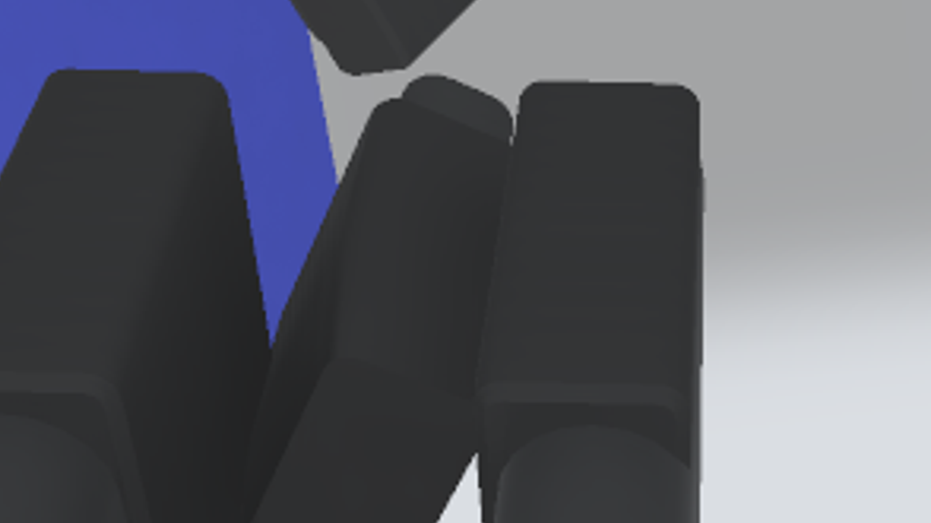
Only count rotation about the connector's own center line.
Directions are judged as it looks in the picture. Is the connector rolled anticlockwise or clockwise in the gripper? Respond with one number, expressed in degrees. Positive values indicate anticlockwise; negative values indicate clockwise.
-26
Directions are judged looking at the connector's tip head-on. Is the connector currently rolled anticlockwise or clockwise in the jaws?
Anticlockwise
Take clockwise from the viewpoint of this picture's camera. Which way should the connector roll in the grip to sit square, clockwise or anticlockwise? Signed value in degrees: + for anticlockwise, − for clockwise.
26
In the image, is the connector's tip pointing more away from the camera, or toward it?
Away
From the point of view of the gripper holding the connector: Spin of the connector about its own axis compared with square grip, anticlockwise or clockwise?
Clockwise
